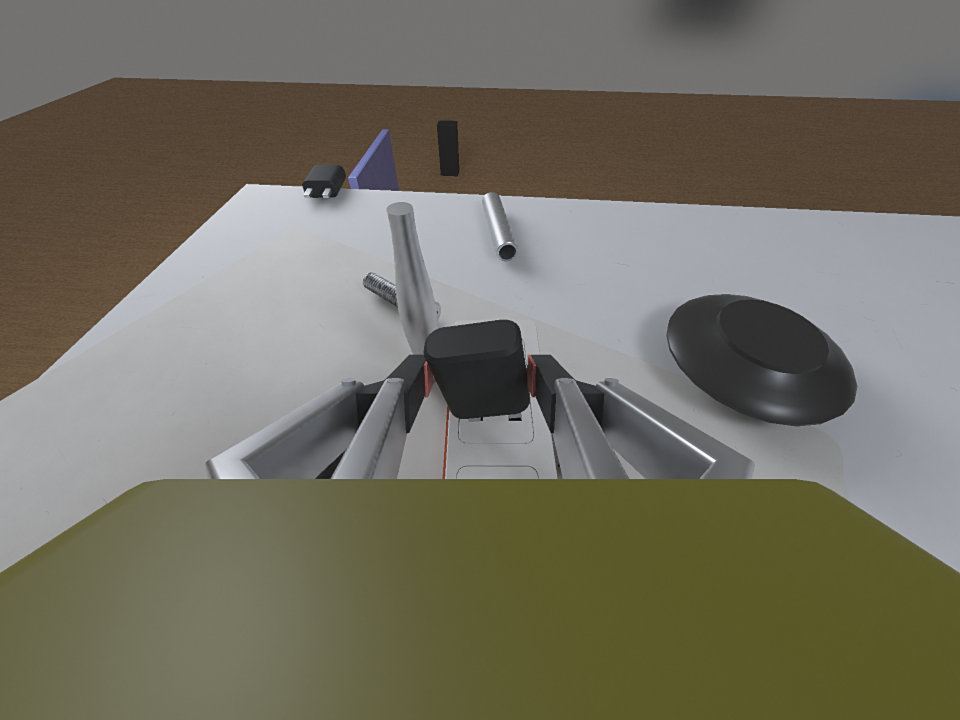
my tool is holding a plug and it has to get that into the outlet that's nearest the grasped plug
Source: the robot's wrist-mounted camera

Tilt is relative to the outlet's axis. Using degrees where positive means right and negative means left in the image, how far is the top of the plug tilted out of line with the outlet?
-11°

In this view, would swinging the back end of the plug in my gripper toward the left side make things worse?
Yes

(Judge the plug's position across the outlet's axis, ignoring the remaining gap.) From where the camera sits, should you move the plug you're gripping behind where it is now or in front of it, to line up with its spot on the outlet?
Behind

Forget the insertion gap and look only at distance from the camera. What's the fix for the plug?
Move it away from the camera.
